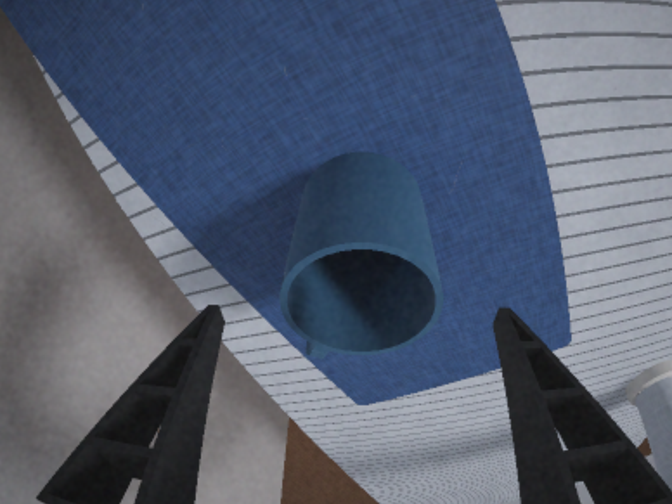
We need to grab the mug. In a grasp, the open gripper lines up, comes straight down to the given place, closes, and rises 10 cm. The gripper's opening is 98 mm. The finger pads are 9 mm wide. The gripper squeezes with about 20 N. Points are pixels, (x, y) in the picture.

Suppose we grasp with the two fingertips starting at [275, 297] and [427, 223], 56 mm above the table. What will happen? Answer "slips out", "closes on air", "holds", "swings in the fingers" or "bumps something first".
holds
